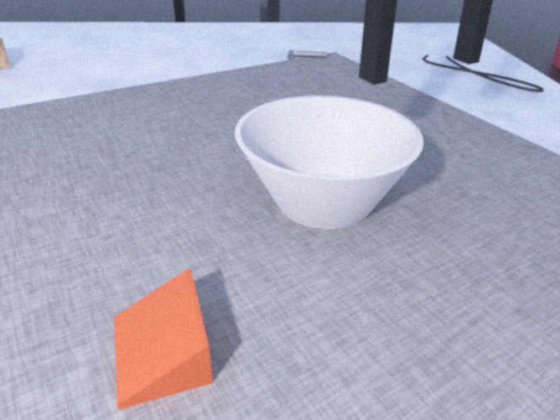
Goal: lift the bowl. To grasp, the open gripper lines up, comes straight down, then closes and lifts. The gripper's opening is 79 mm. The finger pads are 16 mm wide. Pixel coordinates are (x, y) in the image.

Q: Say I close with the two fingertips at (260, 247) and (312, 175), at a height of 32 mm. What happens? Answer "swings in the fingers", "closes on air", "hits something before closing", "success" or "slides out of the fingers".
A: swings in the fingers
